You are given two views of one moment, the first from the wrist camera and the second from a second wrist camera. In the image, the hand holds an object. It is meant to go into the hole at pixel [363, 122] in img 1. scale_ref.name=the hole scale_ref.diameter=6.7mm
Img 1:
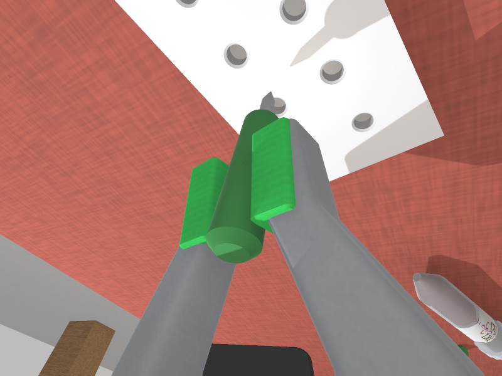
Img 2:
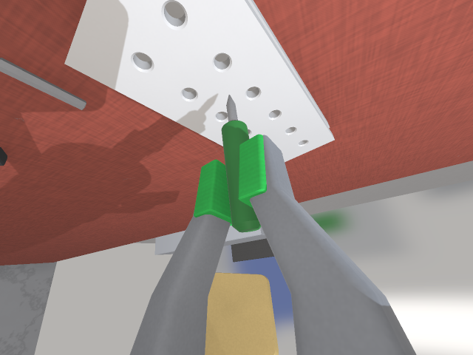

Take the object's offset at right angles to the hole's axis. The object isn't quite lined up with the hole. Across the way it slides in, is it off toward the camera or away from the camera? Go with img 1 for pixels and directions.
toward
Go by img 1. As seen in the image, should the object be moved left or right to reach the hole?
Right
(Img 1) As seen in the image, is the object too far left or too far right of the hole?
Too far left
